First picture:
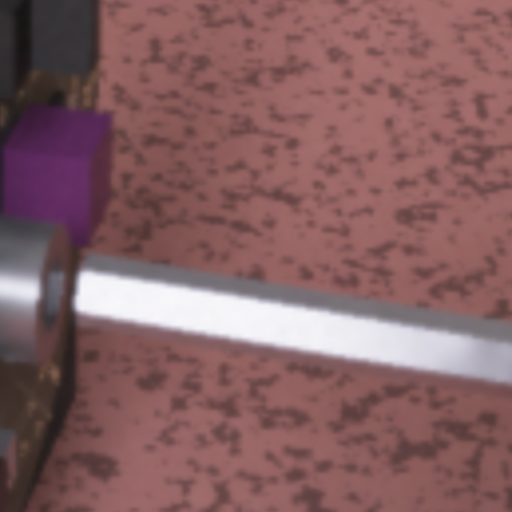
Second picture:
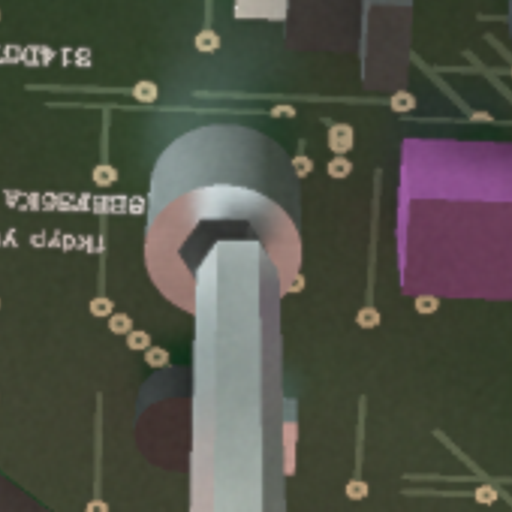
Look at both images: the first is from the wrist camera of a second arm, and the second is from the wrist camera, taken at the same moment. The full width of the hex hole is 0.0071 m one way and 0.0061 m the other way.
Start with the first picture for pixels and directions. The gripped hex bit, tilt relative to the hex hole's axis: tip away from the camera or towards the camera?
Towards
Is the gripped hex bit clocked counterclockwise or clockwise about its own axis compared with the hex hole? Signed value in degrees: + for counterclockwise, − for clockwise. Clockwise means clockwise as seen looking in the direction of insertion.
2
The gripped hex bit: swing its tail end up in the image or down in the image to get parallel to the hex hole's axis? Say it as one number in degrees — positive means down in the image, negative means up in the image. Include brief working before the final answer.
Tip at (80, 289)
30 mm back along its center line: (421, 346)
If it were straight, that would be at (422, 339)
The difference has a component of 6.5 px down in the image
At about 12.27 px/mm, that's 6.5 / 12.27 = 0.5 mm
Its tail end leans asin(0.5 / 30) = 1° that way, so its tip points up in the image
Answer: -1
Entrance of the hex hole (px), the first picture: (52, 295)
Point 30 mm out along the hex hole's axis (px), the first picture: (394, 346)
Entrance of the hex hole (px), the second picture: (223, 253)
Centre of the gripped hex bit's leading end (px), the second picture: (238, 268)
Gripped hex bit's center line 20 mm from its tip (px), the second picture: (238, 457)
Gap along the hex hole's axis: 2.2 mm
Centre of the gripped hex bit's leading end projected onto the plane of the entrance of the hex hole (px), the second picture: (238, 250)
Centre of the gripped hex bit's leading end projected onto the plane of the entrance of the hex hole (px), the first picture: (56, 285)
